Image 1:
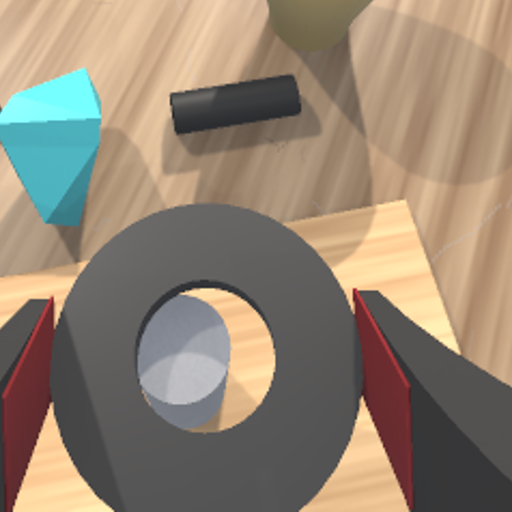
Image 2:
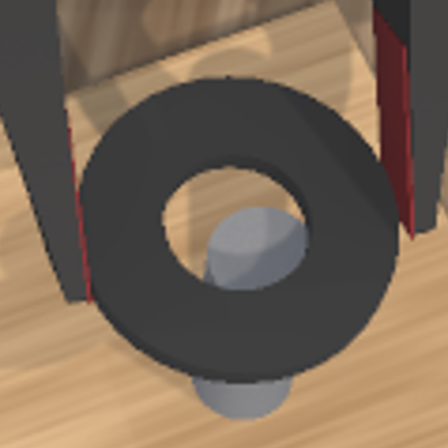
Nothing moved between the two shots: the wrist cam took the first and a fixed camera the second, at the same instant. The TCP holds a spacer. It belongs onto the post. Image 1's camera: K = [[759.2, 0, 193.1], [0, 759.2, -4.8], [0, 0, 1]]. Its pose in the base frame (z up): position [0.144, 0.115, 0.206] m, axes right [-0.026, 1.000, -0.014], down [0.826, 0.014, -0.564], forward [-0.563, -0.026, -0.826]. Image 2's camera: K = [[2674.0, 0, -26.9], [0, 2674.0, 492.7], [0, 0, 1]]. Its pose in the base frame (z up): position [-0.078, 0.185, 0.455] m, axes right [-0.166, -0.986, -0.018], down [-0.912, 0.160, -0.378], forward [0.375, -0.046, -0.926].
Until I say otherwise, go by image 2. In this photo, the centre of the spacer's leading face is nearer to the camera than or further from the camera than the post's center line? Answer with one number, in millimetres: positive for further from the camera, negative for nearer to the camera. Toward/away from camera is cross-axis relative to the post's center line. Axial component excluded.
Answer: 1
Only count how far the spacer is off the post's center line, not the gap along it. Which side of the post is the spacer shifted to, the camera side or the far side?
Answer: The far side, 1 mm.
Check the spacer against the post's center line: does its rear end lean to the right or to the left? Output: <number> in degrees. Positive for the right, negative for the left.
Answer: 4
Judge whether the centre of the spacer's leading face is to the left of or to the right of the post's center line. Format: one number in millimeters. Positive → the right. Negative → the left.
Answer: -5
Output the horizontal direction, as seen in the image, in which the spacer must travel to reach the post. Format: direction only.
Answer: right
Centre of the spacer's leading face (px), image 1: (206, 358)
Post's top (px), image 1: (180, 347)
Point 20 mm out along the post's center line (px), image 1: (176, 325)
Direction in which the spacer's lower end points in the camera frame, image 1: [0.07, 0.61, 0.79]
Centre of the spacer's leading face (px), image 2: (233, 234)
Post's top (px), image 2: (262, 255)
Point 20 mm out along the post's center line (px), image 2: (273, 198)
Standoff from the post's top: 5 mm
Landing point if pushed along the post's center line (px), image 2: (231, 247)
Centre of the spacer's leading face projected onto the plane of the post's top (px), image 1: (206, 363)
